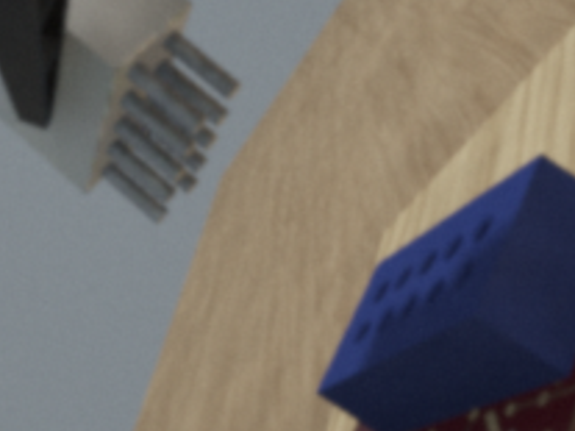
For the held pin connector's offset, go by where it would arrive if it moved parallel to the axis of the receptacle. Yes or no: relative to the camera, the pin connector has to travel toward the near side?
Yes
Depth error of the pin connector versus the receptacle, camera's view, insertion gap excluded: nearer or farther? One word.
farther
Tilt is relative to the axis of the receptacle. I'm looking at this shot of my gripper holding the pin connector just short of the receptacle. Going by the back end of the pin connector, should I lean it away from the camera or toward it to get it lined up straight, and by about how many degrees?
Toward the camera, 12°
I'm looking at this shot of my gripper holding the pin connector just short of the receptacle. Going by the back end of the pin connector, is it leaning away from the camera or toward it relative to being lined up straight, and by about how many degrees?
Away from the camera, 12°
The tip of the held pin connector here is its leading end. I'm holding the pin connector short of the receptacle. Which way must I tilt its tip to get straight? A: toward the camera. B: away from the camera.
B
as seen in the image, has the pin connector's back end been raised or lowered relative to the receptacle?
it's been raised.
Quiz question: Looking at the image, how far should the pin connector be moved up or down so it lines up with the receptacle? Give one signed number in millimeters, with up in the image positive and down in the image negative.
+2.6 mm
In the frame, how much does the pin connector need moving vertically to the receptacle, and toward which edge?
2.6 mm, toward the top edge
